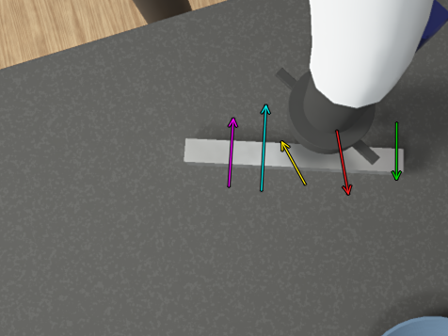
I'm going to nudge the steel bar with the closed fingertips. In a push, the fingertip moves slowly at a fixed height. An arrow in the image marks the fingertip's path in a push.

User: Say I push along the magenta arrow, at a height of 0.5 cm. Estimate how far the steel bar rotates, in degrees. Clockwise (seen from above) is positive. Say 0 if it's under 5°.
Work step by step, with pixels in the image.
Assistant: The push goes from (228, 186) to (233, 118).
In the image, it goes mostly up.
The center of mass is at (293, 157).
The push's line passes left of the center of mass.
Pushing up, left of the center of mass, turns it clockwise.
Answer: 26
